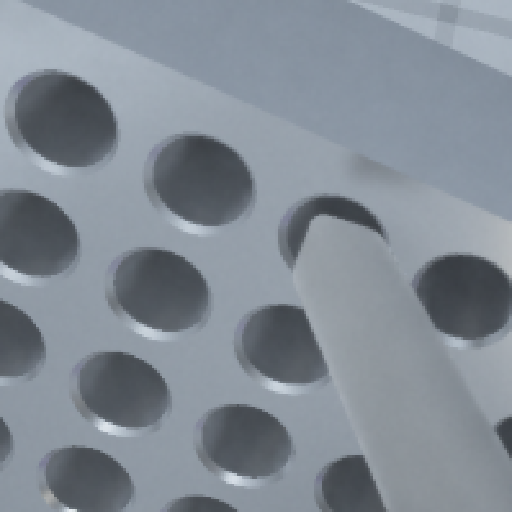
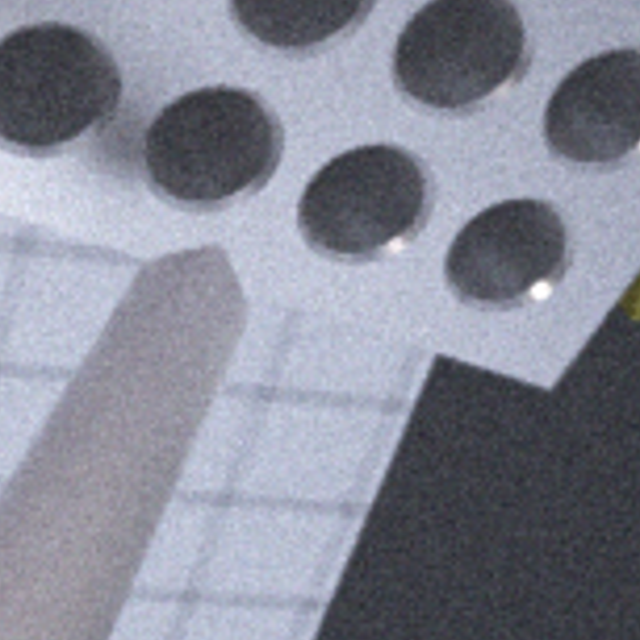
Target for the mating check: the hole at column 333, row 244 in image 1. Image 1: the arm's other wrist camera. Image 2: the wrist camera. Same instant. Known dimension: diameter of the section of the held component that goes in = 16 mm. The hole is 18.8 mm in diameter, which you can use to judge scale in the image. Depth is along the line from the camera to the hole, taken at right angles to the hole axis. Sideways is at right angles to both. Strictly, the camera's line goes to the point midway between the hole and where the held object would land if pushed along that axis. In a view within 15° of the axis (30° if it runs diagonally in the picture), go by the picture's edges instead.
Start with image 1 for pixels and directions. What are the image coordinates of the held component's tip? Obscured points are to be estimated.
(321, 224)
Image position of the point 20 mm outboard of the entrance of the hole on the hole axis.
(299, 304)
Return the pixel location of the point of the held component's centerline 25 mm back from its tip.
(360, 303)
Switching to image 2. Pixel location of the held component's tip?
(215, 255)
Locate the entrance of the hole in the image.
(211, 150)
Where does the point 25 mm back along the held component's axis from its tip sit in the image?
(164, 350)
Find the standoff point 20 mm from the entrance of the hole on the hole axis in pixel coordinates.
(254, 224)
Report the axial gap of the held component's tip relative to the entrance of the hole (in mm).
11
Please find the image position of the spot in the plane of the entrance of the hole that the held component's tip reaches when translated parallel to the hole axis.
(194, 213)
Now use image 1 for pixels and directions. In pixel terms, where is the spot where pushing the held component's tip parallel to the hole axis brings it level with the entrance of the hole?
(339, 194)
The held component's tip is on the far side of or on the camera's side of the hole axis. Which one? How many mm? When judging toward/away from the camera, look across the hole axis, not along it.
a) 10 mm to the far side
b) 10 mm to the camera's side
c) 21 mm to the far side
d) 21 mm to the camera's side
b
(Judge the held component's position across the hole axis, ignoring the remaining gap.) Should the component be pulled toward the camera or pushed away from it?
pushed
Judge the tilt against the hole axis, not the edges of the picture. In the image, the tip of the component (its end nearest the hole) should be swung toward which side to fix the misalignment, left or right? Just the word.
right
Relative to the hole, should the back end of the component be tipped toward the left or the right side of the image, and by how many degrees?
Toward the left side, 27 degrees
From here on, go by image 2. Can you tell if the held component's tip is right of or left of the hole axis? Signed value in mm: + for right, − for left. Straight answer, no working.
-7
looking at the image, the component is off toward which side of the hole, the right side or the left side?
the left side
